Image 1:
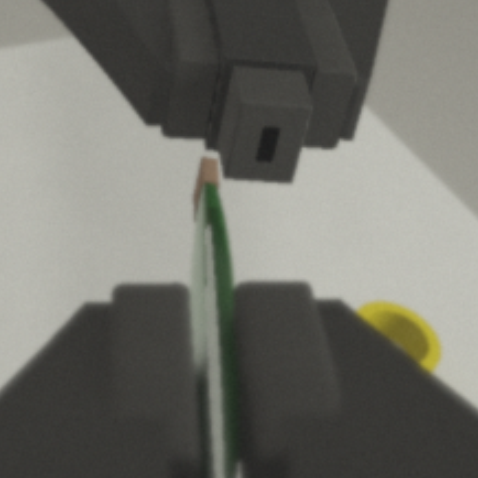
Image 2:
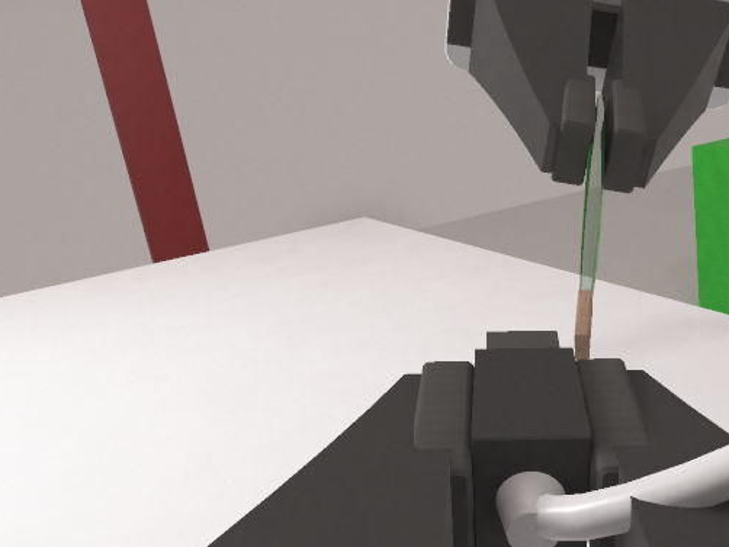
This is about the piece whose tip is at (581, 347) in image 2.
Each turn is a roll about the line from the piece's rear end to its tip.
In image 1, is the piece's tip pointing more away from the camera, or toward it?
Away
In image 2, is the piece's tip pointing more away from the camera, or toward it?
Toward
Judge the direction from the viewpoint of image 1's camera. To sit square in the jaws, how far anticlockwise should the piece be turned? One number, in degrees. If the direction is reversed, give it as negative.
12
